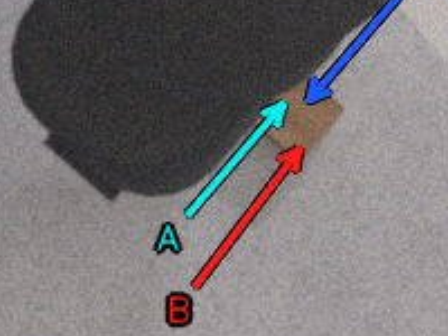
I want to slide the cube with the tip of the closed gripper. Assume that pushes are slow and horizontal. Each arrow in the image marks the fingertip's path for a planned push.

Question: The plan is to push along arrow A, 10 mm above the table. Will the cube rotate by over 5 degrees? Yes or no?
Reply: Yes
